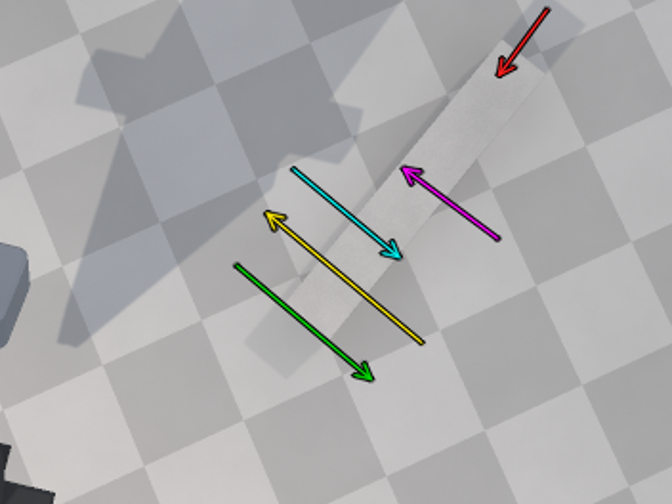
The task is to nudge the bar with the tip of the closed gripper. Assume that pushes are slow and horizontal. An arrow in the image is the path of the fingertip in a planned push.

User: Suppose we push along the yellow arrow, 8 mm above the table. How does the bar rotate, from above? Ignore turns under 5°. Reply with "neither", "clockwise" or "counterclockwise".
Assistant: clockwise
